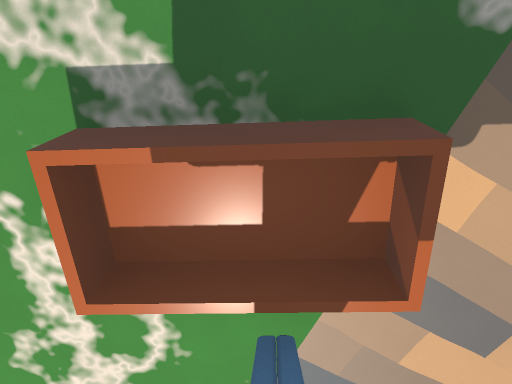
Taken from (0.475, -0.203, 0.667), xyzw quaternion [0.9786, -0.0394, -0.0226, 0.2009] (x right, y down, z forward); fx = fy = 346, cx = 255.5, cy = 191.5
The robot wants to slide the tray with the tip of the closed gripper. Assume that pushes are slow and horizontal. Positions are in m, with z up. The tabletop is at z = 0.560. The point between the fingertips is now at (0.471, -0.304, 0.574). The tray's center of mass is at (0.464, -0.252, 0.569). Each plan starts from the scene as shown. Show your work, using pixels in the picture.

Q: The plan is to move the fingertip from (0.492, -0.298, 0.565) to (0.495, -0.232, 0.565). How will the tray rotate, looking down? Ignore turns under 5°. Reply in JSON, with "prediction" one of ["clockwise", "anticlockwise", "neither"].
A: Center of mass: (243, 212)
Path: (330, 313) to (341, 139)
Looking along the push, its line passes 0.030 m right of the center of mass.
Pushing on the right turns it counterclockwise.
Answer: {"prediction": "anticlockwise"}

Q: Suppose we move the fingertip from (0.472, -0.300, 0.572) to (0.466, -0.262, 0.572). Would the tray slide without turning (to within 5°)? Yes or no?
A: Center of mass: (243, 212)
Path: (276, 331) to (251, 244)
The line of the push goes through the center of mass.
That leaves almost no lever to turn it.
Answer: Yes
